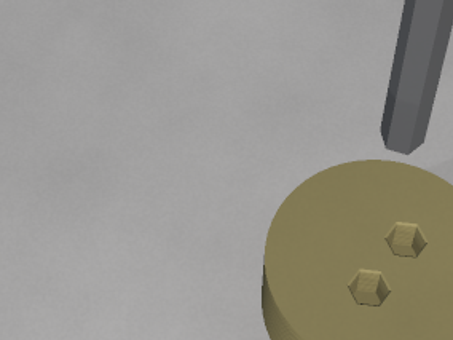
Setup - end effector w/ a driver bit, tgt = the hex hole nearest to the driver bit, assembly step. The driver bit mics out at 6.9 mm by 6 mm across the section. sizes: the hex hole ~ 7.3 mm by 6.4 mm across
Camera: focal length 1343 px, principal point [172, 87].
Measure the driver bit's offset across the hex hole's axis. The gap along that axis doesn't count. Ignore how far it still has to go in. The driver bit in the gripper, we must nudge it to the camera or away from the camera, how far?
To the camera, 0.9 mm.

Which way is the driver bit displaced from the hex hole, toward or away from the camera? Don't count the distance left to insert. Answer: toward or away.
away

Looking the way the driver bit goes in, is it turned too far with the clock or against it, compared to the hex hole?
With it

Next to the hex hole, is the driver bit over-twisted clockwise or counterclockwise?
clockwise

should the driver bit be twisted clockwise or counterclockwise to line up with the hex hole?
counterclockwise
